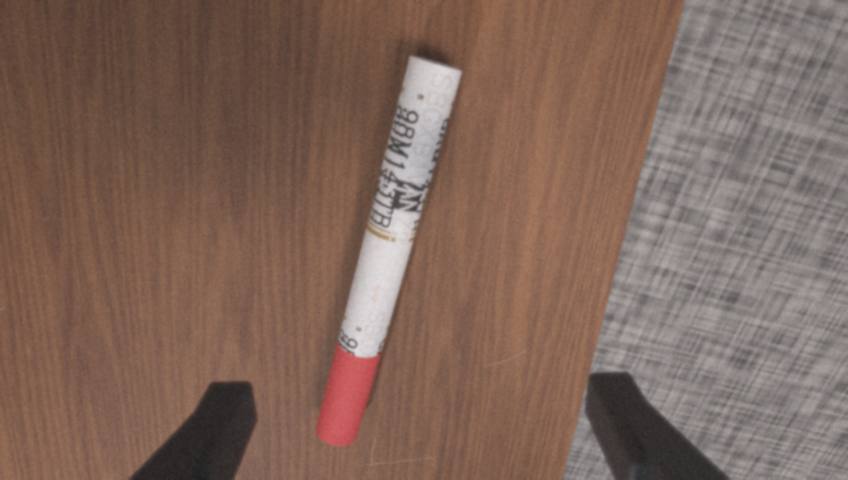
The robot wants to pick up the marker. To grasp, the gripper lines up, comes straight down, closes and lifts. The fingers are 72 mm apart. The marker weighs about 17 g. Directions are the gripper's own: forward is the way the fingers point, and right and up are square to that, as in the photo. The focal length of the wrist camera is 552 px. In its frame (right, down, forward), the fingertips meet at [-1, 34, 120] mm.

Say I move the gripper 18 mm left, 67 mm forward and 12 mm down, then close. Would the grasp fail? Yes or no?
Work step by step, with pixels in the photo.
Open fingertips: [260, 306] and [472, 301]
Their height above the table: 13 mm
Way in: clear.
The fingers overlap it by 3 mm from their tips.
They meet a corner or a slope.
That's too steep for friction to hold.
Answer: Yes
